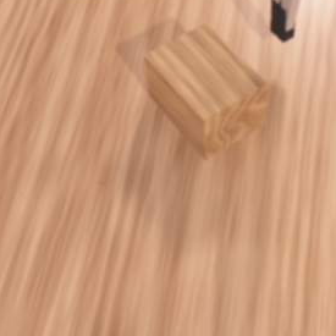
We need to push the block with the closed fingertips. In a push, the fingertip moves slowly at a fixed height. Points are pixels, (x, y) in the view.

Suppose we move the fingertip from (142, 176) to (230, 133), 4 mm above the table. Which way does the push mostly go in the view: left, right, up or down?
right

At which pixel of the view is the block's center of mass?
(205, 90)

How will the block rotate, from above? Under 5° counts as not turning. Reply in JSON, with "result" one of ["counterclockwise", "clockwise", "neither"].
{"result": "counterclockwise"}
